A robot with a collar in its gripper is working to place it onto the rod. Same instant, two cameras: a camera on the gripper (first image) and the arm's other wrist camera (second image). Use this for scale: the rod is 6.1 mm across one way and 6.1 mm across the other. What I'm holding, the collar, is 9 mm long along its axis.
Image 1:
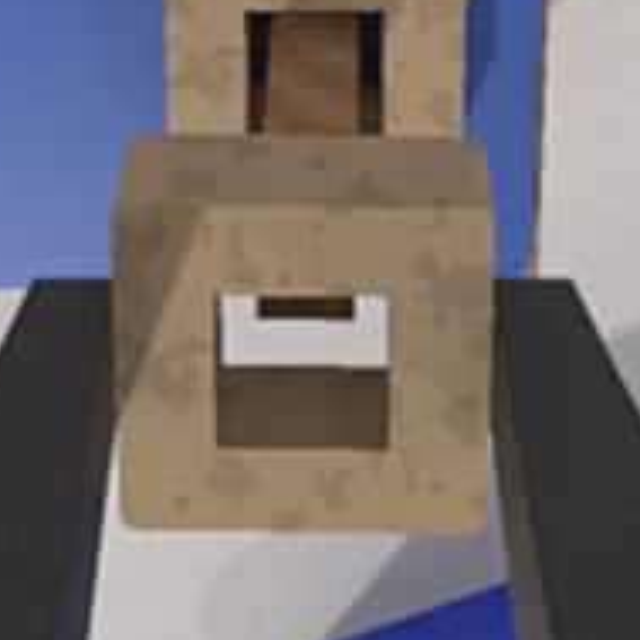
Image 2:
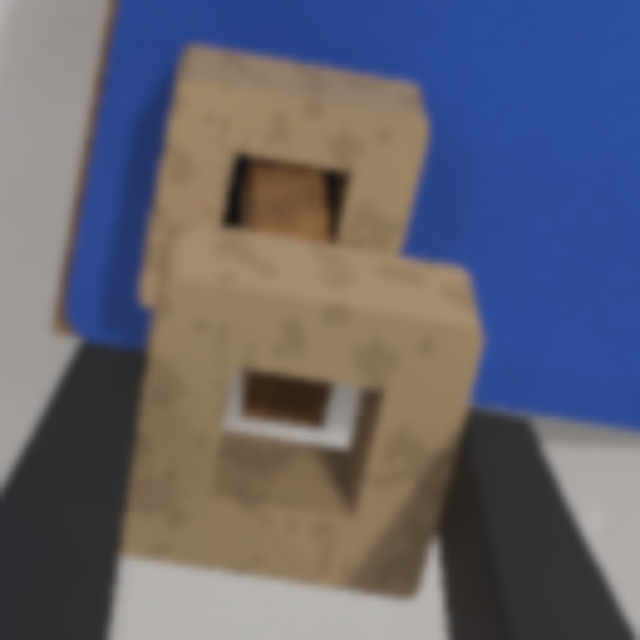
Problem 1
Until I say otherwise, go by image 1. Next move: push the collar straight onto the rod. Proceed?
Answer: Yes. It's lined up and straight, so push it straight on.
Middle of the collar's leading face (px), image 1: (305, 292)
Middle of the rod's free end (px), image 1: (305, 276)
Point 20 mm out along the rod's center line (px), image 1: (296, 478)
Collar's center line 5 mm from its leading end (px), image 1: (303, 337)
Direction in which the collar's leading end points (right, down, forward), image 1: [0.02, -0.33, 0.94]
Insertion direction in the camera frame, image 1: [0.02, -0.33, 0.94]
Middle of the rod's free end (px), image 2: (290, 387)
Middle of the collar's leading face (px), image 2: (292, 376)
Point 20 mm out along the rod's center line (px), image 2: (297, 558)
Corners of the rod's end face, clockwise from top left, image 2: (256, 342), (340, 356), (323, 430), (240, 417)
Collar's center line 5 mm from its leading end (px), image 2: (294, 414)
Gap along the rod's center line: 0.2 mm
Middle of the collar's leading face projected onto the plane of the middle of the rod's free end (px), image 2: (292, 375)
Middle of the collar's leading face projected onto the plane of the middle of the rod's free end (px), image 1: (305, 290)

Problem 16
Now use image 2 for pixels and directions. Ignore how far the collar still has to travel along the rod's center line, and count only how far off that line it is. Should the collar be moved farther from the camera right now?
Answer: Yes
